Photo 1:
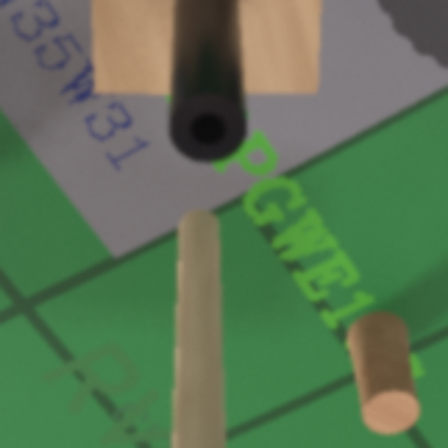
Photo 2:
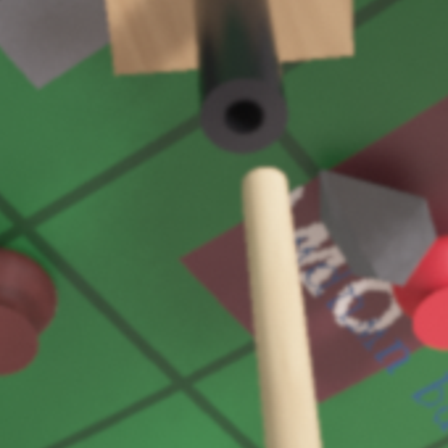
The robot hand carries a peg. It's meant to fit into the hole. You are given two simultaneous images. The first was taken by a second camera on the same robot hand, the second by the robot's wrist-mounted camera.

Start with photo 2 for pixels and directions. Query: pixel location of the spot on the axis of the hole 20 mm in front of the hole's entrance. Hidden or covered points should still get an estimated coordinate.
(255, 222)
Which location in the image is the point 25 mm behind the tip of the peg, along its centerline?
(286, 384)
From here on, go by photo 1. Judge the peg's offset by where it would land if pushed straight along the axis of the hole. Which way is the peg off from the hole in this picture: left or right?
left
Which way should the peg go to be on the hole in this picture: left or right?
right
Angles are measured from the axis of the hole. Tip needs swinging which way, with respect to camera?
Toward the camera.
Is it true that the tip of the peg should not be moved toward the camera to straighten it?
No
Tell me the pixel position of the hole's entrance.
(208, 129)
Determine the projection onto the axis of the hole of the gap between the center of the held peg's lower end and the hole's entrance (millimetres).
17.7 mm
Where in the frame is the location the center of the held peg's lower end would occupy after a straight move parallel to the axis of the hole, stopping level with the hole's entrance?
(199, 149)
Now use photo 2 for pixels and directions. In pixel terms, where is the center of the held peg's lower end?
(264, 184)
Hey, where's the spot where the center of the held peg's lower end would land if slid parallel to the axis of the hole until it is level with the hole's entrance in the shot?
(252, 94)
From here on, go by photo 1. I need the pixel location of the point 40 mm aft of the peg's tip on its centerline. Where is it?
(199, 410)
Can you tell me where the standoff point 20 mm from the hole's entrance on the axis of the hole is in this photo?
(209, 216)
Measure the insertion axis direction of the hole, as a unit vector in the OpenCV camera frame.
[0.00, -0.36, 0.93]
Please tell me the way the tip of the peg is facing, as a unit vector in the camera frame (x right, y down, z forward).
[0.00, -0.21, 0.98]
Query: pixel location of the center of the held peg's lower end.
(199, 226)
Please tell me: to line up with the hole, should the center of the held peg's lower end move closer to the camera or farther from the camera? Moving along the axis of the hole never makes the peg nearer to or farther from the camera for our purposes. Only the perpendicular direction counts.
closer
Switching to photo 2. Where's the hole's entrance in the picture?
(244, 116)
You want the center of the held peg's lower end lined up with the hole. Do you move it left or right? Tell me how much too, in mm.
left, 1.2 mm
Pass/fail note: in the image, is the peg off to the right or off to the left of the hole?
Off to the right
